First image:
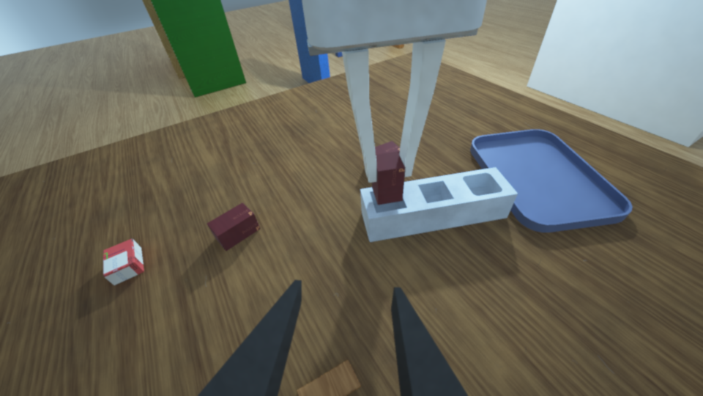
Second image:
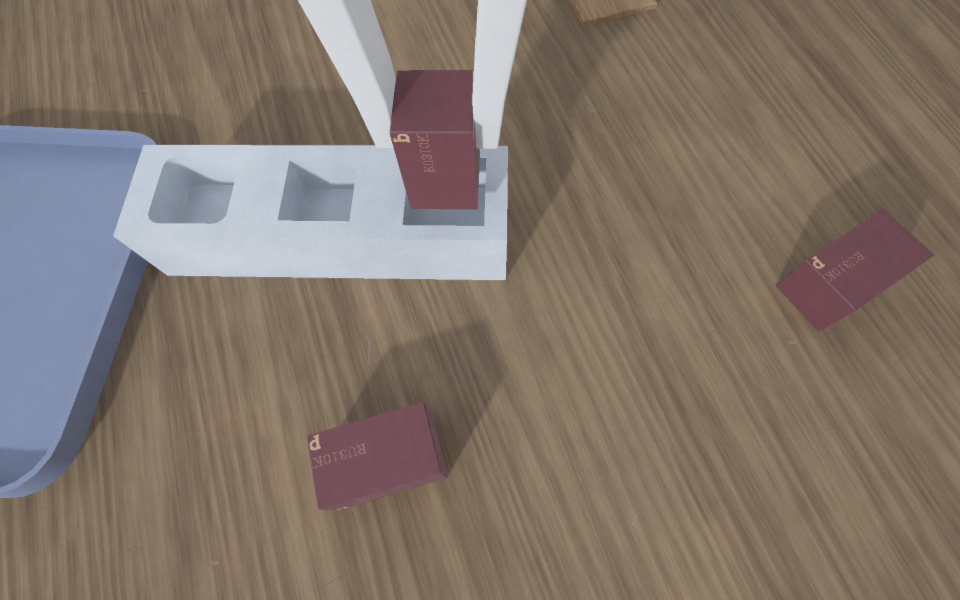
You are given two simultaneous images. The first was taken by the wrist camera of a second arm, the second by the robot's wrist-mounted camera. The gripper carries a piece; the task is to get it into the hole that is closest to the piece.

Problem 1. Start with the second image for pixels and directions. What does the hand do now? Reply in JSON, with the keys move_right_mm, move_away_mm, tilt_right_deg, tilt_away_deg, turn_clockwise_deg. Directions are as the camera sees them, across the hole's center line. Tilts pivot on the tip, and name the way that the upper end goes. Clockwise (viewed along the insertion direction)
{"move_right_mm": -0.9, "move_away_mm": 0.6, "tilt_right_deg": 0, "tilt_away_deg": 0, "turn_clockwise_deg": 0}
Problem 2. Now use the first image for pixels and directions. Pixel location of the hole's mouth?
[387, 199]
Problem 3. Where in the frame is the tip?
[386, 194]
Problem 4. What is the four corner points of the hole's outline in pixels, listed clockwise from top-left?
[369, 191], [398, 187], [407, 207], [376, 213]
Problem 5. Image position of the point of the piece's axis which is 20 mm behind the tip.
[387, 179]
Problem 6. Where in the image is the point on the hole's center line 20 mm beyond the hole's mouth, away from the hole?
[388, 185]
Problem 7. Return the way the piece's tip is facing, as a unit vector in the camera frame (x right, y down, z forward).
[0.06, 0.71, 0.70]
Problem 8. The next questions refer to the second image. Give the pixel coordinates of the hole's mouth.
[445, 190]
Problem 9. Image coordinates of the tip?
[446, 181]
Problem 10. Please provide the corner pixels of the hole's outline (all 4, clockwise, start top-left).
[409, 157], [486, 158], [484, 226], [402, 225]
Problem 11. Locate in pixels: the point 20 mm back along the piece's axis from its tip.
[440, 148]
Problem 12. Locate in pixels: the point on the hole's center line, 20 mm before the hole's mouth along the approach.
[440, 159]
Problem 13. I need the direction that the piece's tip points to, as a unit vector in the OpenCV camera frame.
[0.03, 0.38, 0.92]
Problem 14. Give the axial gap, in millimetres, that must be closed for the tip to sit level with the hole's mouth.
6.7 mm
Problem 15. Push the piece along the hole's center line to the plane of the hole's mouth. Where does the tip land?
[447, 191]
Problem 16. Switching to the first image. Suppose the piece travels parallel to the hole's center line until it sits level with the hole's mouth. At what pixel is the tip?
[386, 199]
